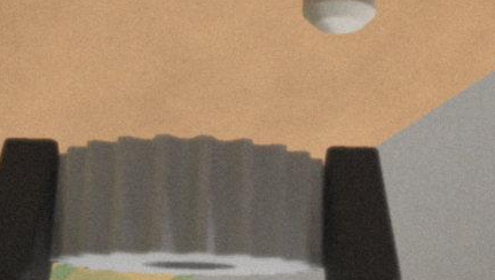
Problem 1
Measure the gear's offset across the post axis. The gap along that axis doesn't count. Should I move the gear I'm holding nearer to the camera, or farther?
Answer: I should move it nearer.

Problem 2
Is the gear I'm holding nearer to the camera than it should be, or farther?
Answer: It's farther than it should be.

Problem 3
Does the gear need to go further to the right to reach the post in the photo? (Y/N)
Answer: Y

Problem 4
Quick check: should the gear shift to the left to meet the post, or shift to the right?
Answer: It should shift to the right.
